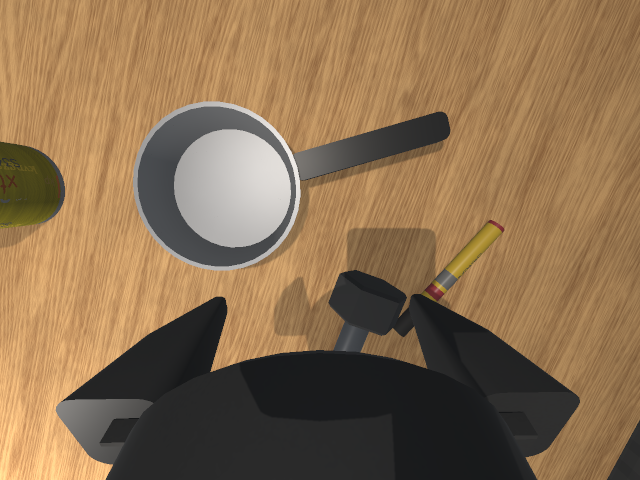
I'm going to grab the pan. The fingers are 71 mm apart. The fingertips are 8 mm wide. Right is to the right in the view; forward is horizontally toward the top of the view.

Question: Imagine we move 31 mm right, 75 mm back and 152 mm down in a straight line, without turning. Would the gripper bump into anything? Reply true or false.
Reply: true
